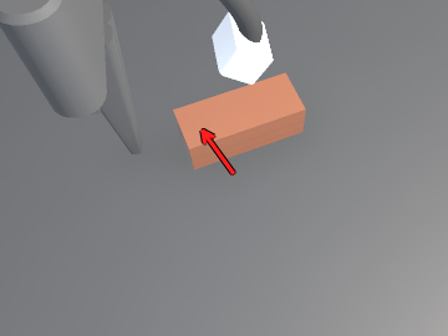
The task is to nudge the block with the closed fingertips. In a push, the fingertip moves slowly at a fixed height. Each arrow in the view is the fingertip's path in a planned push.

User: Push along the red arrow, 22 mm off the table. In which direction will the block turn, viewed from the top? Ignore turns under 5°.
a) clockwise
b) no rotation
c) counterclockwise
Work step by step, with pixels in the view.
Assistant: The push goes from [232, 172] to [202, 131].
In the view, it goes mostly up.
The center of mass is at [240, 121]. Projected to the push's height, it's at [239, 115].
The push's line passes left of the center of mass.
Pushing up, left of the center of mass, turns it clockwise.
Answer: a
